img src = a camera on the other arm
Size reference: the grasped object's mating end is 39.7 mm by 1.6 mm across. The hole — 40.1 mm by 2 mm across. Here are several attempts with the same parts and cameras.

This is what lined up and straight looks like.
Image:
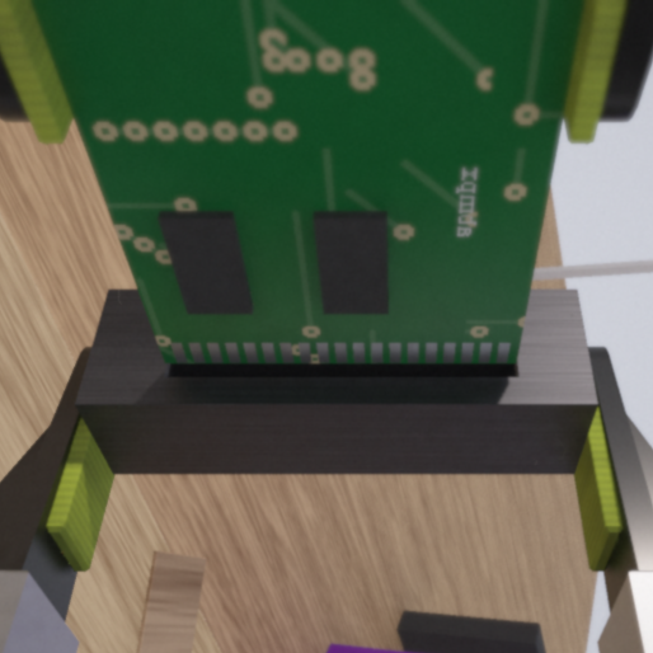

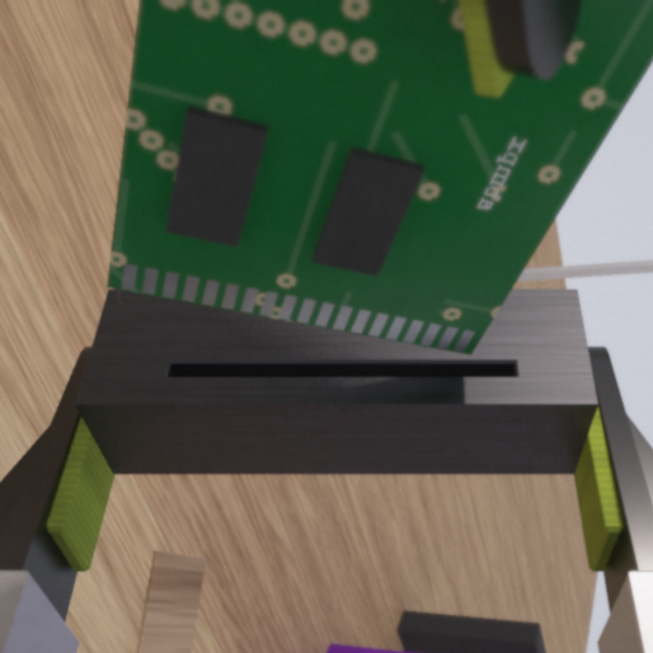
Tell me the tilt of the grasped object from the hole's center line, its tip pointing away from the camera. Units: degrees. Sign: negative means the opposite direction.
-1
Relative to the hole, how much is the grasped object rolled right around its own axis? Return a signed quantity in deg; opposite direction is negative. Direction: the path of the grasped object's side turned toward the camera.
3
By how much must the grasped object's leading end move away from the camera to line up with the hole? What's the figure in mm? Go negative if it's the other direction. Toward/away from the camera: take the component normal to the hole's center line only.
-1.0
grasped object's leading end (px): [300, 319]
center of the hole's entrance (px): [342, 368]
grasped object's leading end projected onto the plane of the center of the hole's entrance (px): [306, 365]

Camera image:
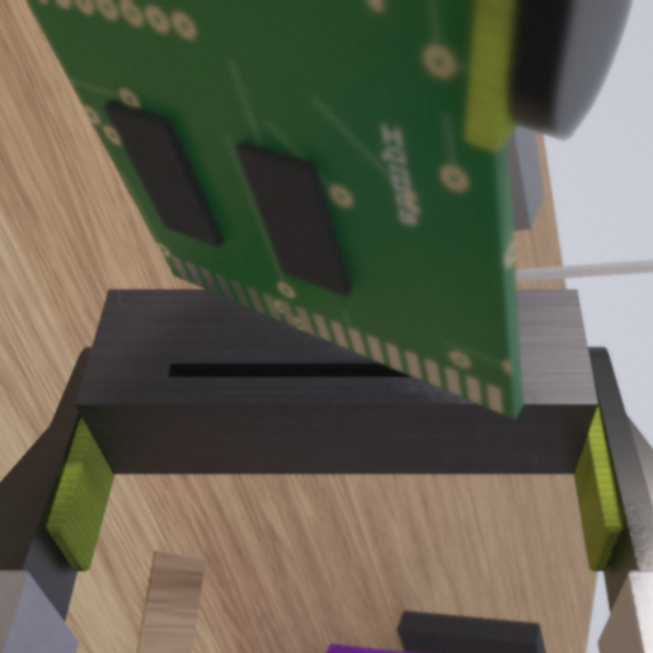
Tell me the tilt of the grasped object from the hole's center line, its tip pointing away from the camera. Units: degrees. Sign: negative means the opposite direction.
-1
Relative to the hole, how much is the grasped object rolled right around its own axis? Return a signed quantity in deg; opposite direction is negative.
-32
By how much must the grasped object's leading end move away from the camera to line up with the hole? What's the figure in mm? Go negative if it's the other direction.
7.5
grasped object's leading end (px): [330, 335]
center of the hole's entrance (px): [342, 368]
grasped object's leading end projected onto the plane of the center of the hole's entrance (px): [339, 423]

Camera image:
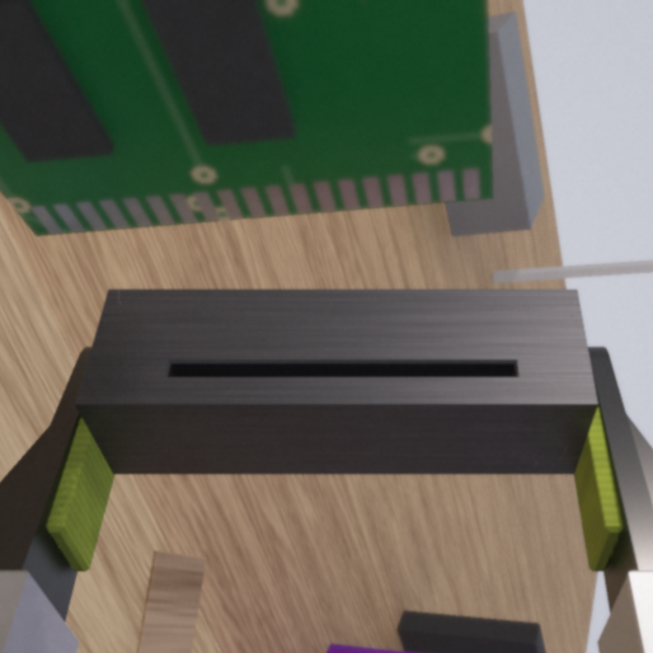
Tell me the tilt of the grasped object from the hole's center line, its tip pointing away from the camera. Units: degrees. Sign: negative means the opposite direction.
6
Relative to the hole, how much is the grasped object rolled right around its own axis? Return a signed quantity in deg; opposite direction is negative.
0
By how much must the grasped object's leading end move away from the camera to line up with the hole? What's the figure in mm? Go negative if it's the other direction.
3.1
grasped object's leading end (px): [259, 212]
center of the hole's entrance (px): [342, 368]
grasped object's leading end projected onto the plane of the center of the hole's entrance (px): [292, 397]

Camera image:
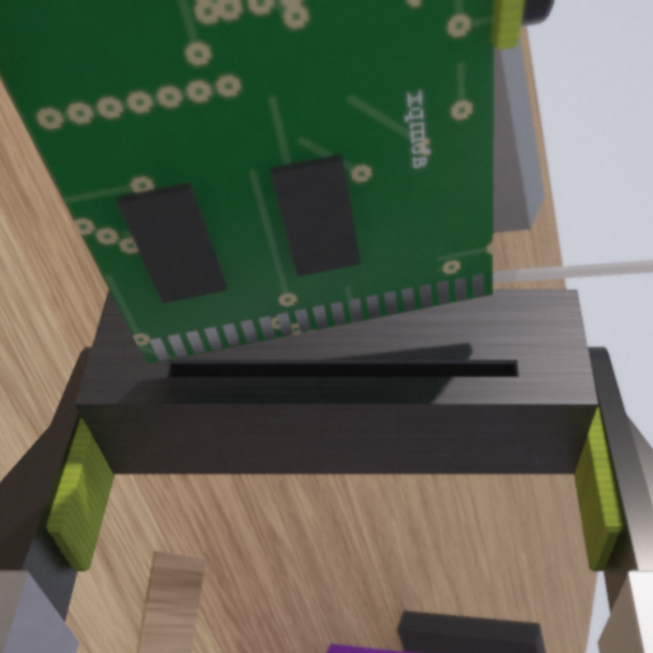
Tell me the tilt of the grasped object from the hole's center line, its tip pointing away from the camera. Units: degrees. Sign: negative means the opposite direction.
-2
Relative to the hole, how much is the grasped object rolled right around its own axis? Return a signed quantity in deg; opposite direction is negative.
11
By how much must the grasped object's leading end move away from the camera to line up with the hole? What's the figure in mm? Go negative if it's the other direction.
-3.4
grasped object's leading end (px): [321, 325]
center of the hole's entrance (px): [342, 368]
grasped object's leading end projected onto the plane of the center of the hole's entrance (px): [324, 347]

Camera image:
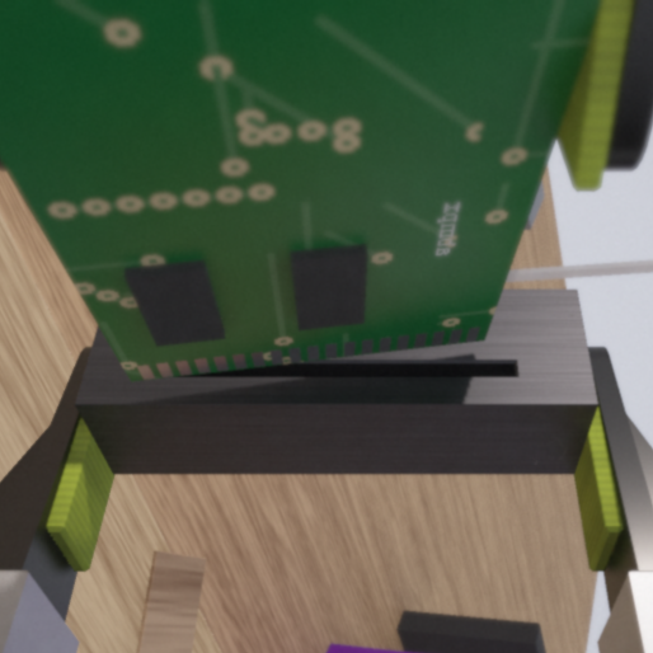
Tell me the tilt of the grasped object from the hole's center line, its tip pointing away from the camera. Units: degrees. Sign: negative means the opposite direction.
13
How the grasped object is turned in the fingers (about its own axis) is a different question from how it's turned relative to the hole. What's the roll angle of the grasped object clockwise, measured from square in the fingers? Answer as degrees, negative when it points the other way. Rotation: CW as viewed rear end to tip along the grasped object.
-9
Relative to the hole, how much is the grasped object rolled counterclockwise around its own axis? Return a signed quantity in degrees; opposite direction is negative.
9
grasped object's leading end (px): [311, 355]
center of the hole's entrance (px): [342, 368]
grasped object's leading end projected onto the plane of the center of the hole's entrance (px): [313, 369]

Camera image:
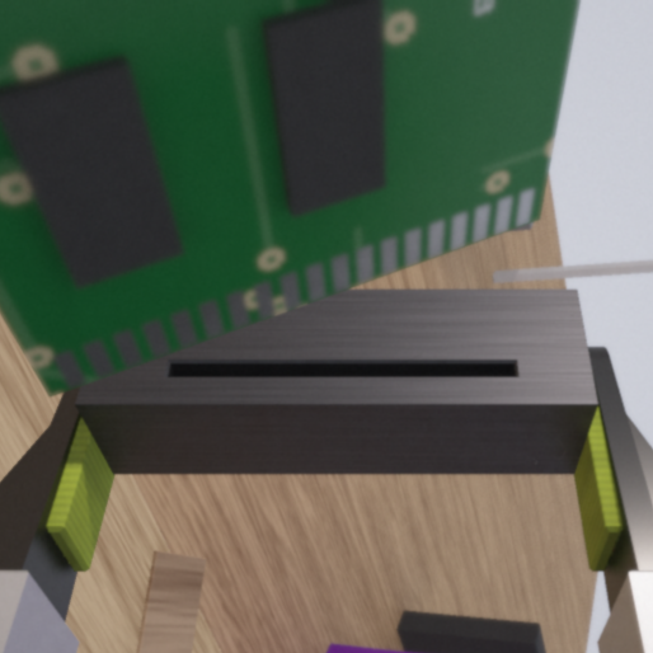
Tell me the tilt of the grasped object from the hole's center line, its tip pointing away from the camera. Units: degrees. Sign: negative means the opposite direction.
0
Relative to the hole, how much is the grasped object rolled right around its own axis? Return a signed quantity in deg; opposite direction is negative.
26
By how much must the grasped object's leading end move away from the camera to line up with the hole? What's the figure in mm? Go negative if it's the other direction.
14.7
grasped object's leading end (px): [312, 295]
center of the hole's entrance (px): [342, 368]
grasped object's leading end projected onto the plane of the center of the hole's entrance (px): [335, 482]

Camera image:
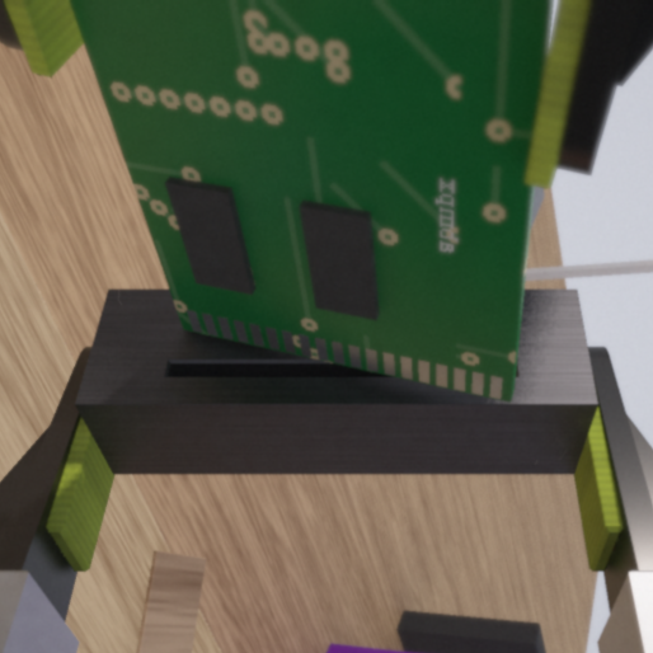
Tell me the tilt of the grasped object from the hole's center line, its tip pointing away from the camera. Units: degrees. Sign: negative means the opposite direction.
-4
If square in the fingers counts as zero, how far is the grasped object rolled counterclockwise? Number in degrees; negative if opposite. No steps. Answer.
0
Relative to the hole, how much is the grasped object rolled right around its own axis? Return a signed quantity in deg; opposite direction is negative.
-18
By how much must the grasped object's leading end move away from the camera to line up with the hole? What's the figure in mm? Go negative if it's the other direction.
-0.2
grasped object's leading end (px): [341, 360]
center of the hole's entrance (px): [342, 368]
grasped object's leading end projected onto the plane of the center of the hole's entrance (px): [342, 367]
